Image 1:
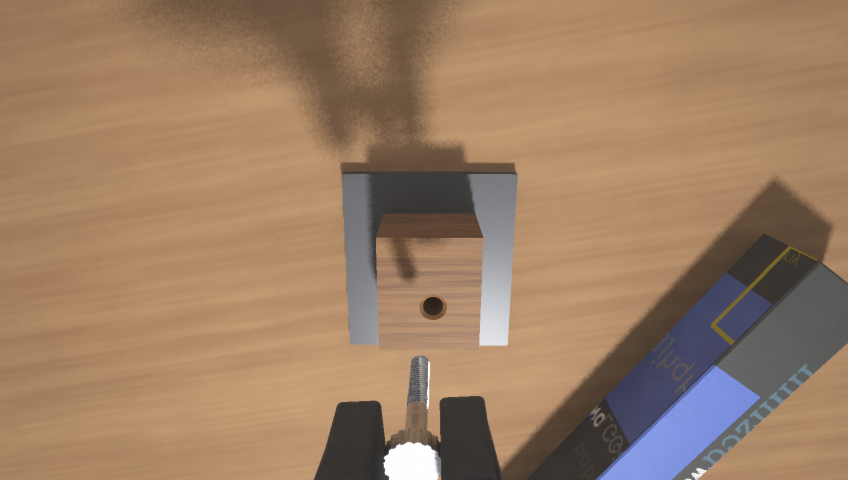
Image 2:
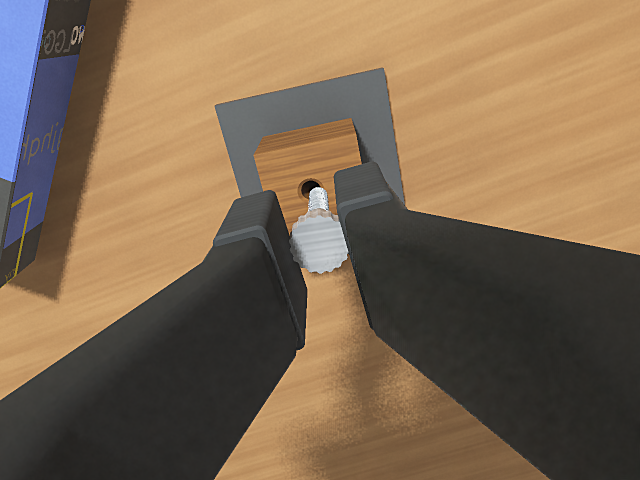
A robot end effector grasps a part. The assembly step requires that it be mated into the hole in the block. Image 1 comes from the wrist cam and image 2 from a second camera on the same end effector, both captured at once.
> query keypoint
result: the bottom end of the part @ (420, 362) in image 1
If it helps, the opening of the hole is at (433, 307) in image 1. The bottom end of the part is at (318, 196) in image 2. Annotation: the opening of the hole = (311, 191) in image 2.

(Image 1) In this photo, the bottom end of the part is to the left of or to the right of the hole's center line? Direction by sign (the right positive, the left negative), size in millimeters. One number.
-3.5

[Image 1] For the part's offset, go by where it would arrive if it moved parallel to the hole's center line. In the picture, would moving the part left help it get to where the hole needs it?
No

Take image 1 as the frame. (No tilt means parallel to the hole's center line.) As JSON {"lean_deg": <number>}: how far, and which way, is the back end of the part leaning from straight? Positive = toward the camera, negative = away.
{"lean_deg": -2.7}

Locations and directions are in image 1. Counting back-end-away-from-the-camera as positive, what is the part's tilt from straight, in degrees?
2.7 degrees

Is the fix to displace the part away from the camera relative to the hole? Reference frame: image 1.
No

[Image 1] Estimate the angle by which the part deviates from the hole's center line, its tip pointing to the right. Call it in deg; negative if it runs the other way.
1.4
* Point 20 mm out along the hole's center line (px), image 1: (433, 341)
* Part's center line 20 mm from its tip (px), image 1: (416, 414)
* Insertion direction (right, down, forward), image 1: [0.01, -0.32, 0.95]
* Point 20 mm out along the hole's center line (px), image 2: (309, 214)
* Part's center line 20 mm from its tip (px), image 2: (319, 220)
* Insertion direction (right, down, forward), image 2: [0.00, -0.40, 0.92]
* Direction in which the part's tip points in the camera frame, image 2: [-0.01, -0.35, 0.94]
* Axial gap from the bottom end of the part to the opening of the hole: 21.7 mm
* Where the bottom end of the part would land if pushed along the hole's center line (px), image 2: (318, 172)
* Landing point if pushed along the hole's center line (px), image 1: (421, 323)
